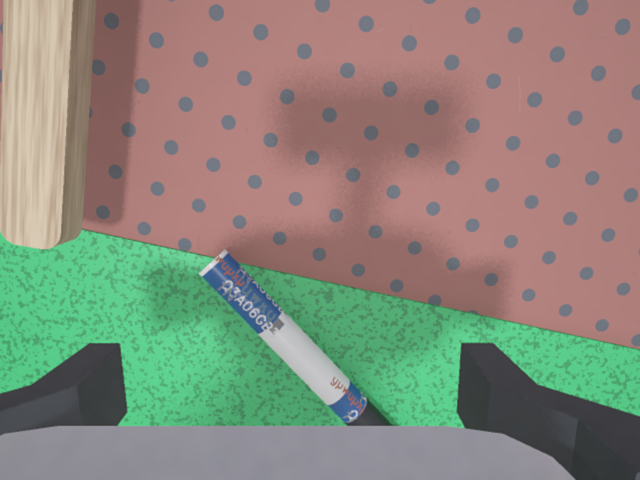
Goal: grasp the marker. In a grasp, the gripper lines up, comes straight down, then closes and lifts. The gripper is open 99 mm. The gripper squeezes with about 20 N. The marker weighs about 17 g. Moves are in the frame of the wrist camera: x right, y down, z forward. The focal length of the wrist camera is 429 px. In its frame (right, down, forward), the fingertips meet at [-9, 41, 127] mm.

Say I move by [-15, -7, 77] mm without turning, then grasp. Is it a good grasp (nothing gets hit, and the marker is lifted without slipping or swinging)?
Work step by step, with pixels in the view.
Open fingertips: [165, 311] and [374, 311]
Their height above the table: 5 mm
Way in: clear.
The fingers overlap it by 11 mm from their tips.
Width at the pads: 38 mm
Once gripped, the pads press on it head-on.
Weight: about 17 g
Center of mass: [314, 367], 37 mm horizontally from the middle of where it's gripped
The pads can hold that.
Answer: Yes

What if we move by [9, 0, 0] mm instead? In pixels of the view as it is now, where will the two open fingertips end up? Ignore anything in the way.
[153, 378] and [488, 378]

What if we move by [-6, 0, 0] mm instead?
[102, 378] and [436, 378]
